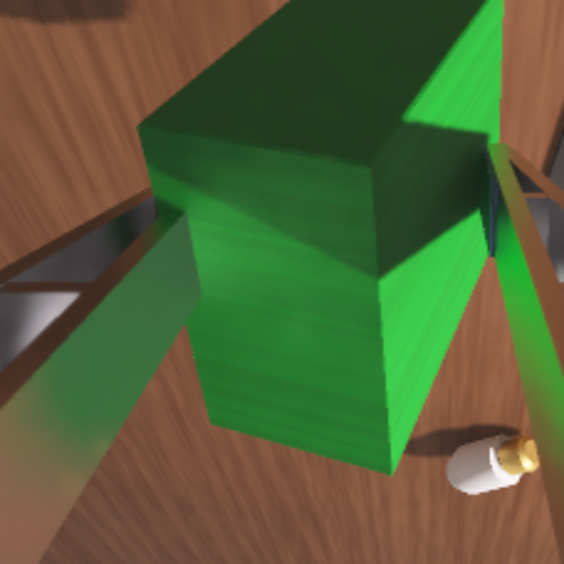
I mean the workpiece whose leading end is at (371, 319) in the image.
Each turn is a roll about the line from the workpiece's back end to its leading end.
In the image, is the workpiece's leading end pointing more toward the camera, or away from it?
away
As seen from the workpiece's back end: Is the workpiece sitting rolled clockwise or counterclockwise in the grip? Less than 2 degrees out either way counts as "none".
clockwise
